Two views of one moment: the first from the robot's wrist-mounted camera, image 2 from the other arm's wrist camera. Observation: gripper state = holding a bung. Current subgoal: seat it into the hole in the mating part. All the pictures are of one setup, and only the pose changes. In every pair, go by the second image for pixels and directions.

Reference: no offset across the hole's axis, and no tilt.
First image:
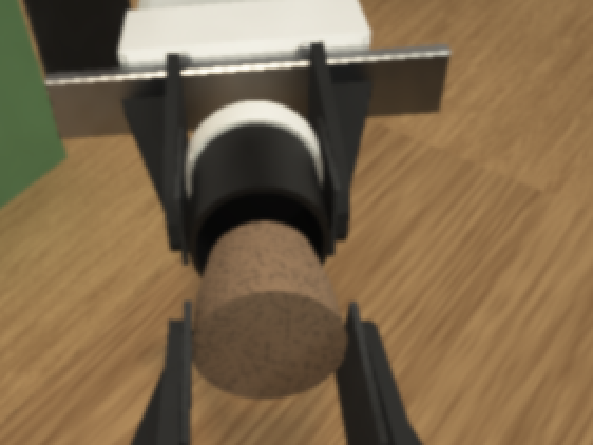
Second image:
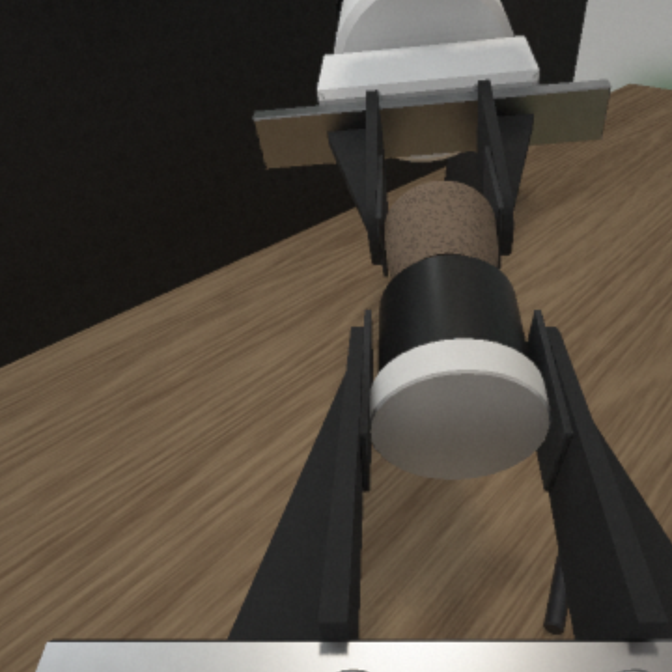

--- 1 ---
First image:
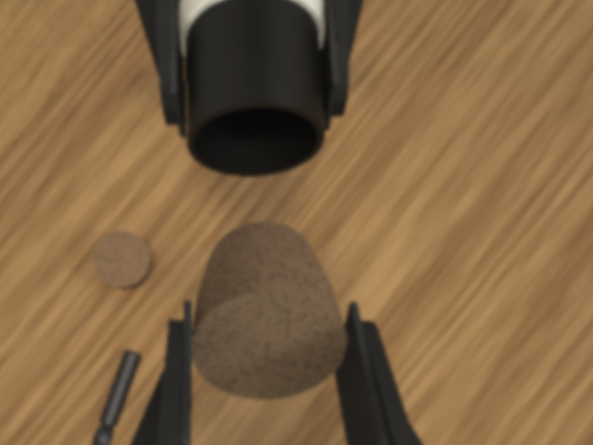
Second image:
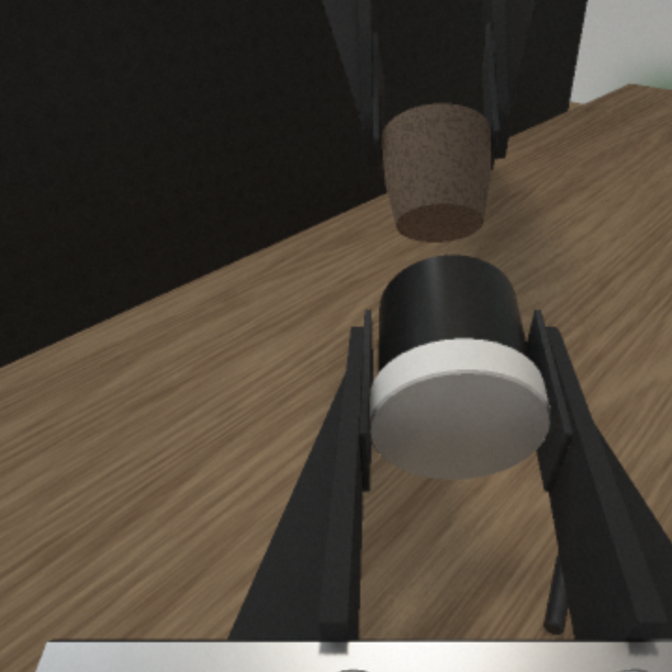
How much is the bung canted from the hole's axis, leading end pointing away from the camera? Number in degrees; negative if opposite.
+30

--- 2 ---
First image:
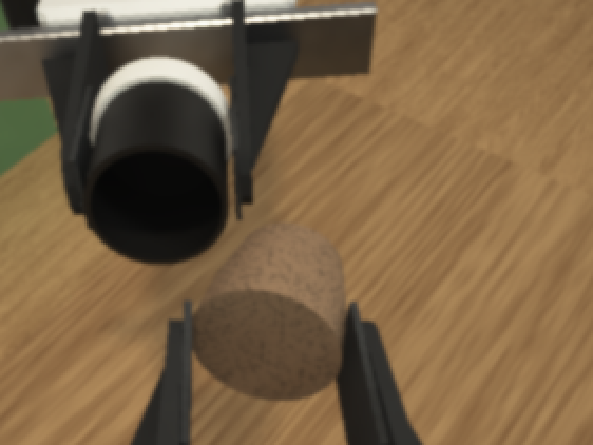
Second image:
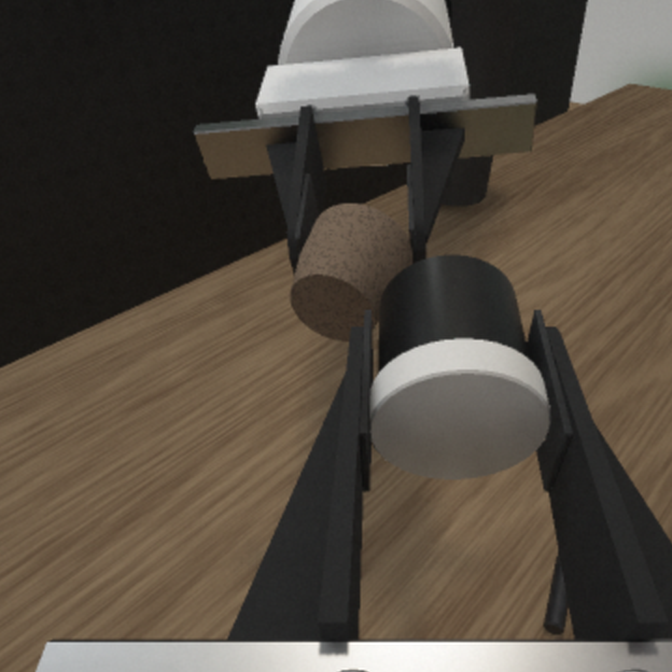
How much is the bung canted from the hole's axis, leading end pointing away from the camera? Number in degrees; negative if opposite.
+3
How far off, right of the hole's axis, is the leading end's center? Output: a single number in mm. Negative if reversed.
-26.8

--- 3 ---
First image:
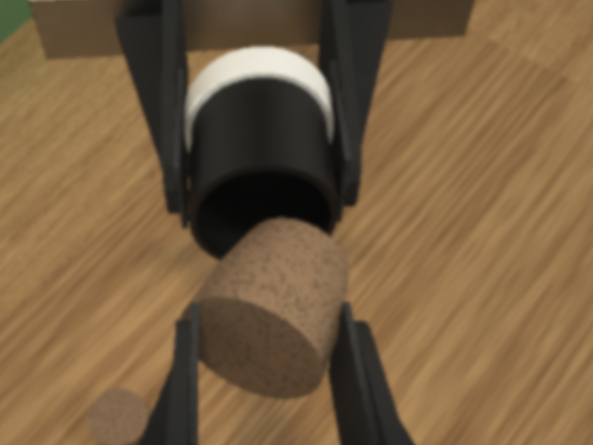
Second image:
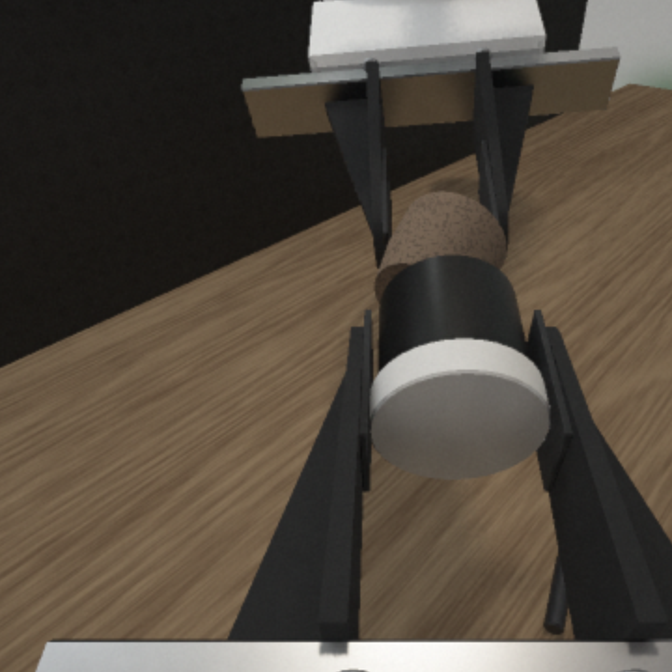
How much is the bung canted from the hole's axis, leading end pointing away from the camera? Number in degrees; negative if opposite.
+1
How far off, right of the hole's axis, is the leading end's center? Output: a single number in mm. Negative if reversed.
-6.8

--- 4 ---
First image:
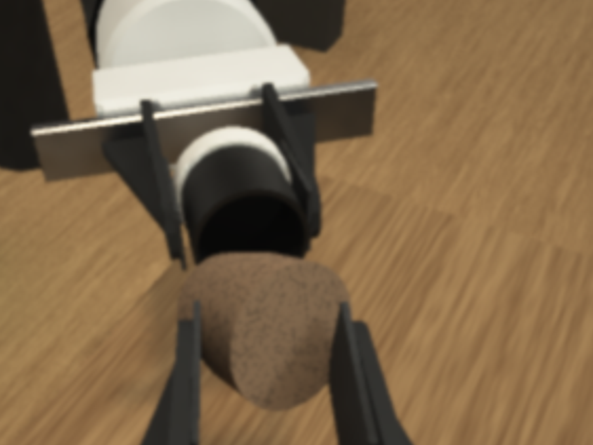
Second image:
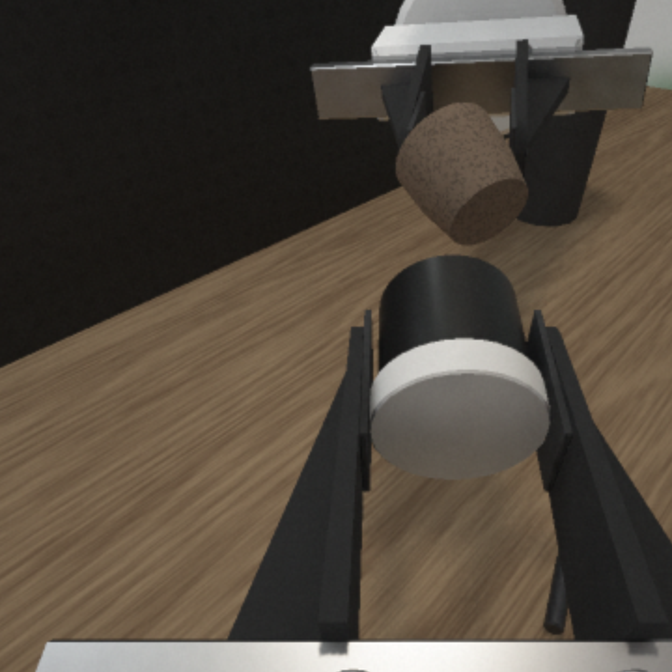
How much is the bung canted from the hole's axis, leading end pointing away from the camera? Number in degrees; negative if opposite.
+21
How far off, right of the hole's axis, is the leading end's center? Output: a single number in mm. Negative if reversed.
+13.0
